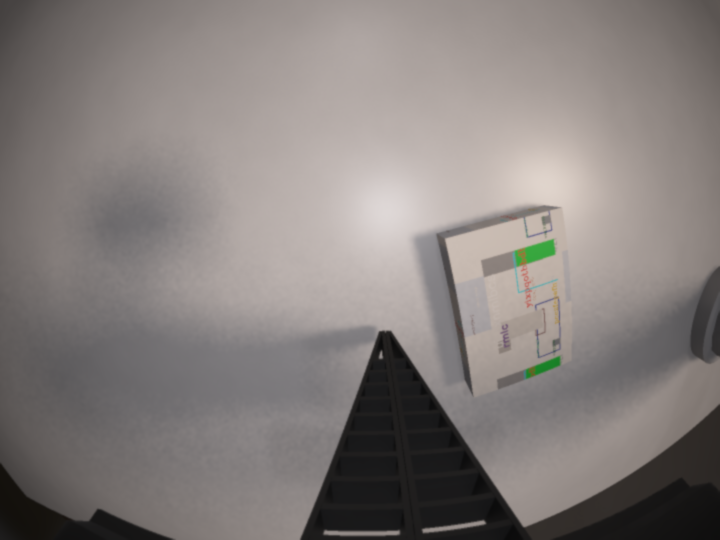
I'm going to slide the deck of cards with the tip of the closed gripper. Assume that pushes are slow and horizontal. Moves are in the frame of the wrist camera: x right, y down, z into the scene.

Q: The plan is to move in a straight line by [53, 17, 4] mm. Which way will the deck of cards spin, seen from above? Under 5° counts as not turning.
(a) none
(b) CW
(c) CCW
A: c
